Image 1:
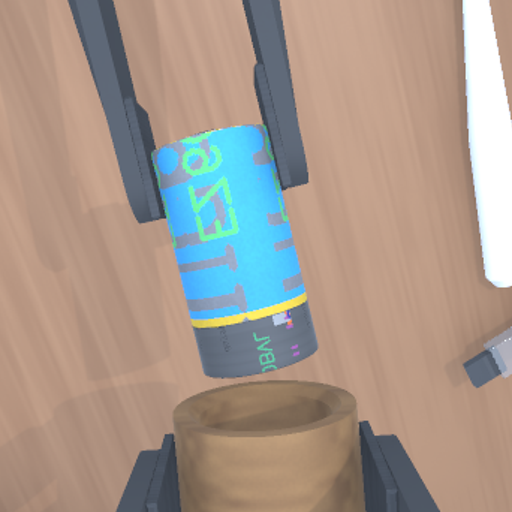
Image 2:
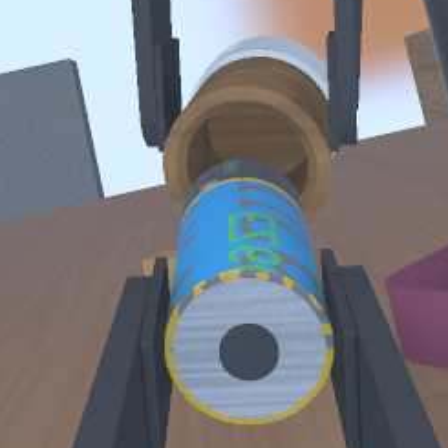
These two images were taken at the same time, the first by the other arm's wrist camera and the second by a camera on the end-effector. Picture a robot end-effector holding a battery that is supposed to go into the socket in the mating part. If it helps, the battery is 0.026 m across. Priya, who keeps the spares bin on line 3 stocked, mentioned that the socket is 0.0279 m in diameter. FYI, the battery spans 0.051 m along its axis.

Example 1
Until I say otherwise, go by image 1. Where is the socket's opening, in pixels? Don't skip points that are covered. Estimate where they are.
[263, 404]
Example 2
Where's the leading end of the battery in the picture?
[261, 359]
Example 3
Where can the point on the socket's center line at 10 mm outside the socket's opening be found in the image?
[259, 357]
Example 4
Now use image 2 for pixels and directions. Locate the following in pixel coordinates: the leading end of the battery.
[242, 216]
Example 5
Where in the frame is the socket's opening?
[245, 169]
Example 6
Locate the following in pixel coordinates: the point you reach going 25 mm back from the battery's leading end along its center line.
[245, 271]
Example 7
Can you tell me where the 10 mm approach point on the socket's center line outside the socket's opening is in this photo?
[239, 185]
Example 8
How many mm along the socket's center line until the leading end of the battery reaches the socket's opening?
7.6 mm
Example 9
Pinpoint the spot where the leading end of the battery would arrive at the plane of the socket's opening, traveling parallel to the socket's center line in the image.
[246, 202]
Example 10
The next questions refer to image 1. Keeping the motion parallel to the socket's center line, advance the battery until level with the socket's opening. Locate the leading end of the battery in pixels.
[263, 393]
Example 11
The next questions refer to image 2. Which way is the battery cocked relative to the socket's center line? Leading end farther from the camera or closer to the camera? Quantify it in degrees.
3.1° farther
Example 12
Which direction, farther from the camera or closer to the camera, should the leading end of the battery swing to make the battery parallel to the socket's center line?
closer
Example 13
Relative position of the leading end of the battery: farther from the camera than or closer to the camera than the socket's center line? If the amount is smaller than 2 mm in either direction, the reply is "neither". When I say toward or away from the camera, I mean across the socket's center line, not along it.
farther
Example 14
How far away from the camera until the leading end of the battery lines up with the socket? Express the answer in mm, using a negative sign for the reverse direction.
-7.5
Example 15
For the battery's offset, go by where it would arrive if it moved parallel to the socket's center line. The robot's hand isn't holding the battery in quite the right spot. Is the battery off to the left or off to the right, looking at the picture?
It's off to the right.
